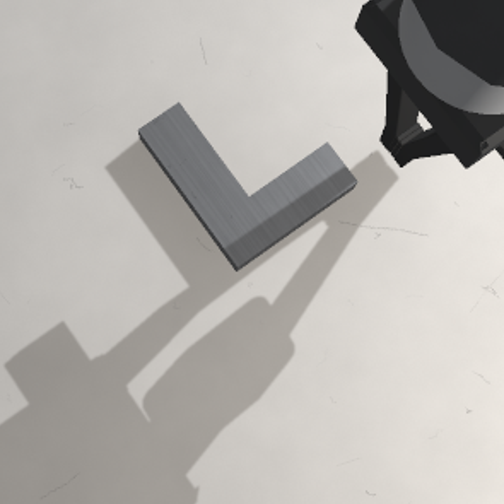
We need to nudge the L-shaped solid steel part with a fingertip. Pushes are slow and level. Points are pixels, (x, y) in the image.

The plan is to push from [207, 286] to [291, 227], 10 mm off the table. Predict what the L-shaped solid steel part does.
It slides, and turns counterclockwise by about 35° (seen from above).
